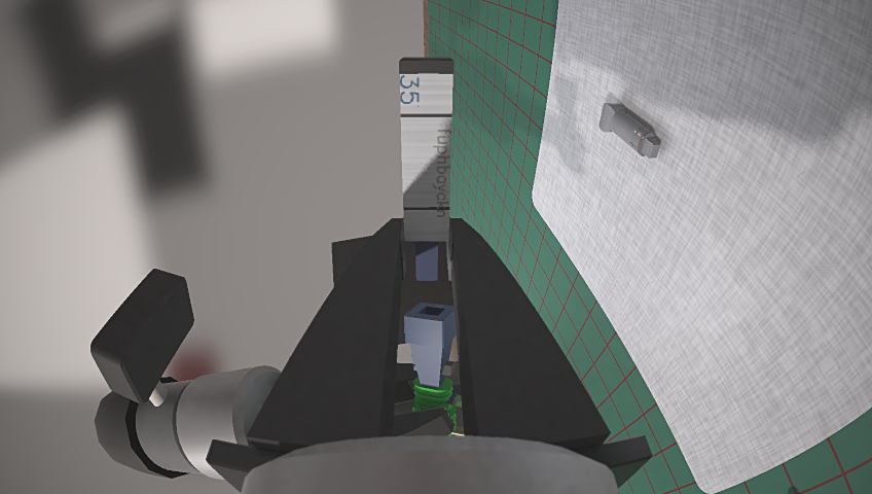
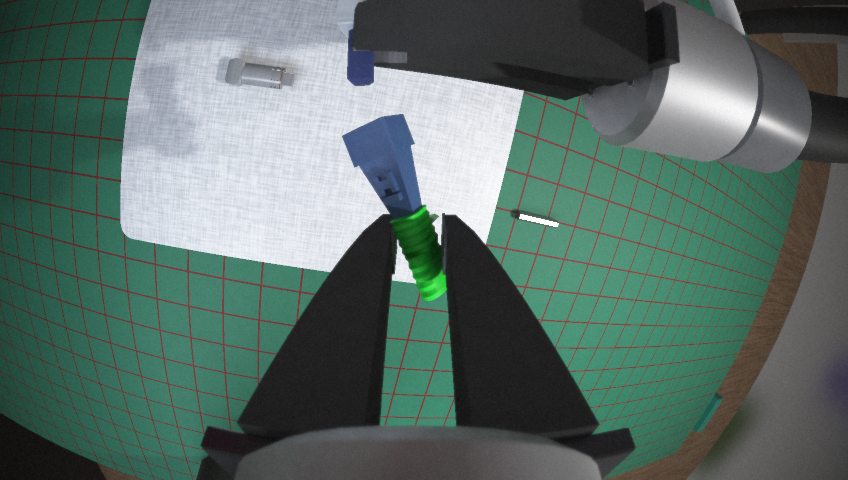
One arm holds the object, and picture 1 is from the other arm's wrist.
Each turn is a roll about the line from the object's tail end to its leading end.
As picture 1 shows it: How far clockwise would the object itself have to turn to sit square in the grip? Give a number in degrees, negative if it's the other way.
-22.6
